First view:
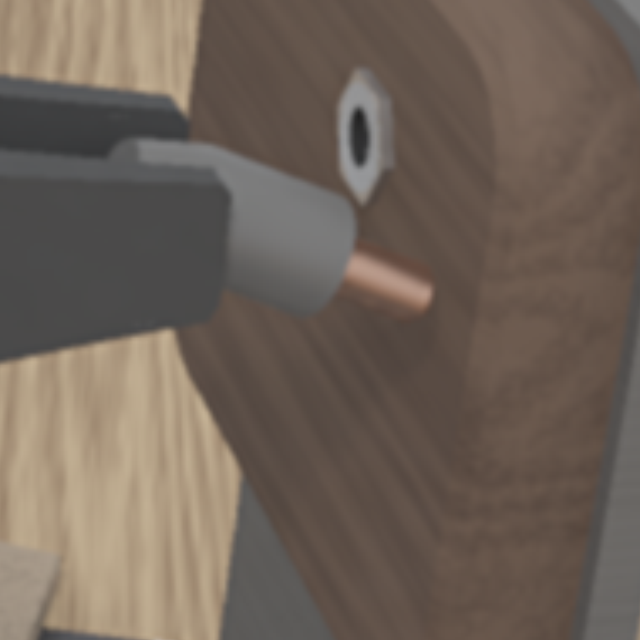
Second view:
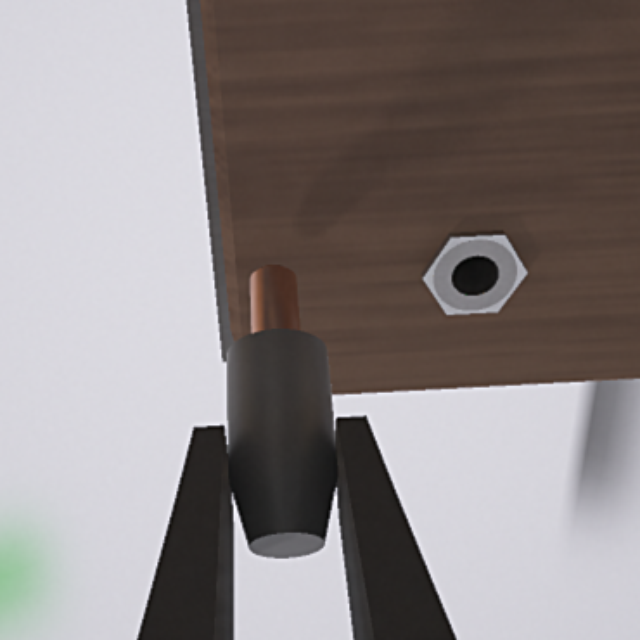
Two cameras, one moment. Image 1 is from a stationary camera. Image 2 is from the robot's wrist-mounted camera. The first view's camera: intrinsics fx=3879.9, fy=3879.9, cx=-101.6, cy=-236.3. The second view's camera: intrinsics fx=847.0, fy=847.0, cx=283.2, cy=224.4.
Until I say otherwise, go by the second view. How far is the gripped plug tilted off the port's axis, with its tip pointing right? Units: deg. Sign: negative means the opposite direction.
4

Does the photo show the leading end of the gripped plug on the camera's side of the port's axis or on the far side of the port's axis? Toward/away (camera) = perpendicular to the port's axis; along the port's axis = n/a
camera's side

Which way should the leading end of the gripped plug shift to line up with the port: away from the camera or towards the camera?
away

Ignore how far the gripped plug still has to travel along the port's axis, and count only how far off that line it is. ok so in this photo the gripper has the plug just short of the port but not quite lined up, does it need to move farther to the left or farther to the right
farther to the right

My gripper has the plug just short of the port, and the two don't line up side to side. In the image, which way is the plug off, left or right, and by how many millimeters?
Left, 23 mm

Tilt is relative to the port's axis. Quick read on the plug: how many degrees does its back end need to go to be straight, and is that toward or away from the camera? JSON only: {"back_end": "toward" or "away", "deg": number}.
{"back_end": "toward", "deg": 22}

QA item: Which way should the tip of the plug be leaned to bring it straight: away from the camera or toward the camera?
The tip should be leaned 22° away from the camera.
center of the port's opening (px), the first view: (359, 137)
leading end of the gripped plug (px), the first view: (422, 296)
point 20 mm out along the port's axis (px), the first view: (154, 141)
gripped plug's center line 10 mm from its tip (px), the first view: (327, 260)
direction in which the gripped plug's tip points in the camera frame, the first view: [0.87, 0.36, 0.34]
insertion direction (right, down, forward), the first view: [0.97, 0.00, 0.23]
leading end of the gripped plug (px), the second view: (273, 273)
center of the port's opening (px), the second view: (475, 275)
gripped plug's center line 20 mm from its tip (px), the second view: (281, 432)
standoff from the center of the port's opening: 2 mm
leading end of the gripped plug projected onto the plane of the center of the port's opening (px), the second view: (272, 264)
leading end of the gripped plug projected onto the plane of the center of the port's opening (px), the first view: (445, 295)
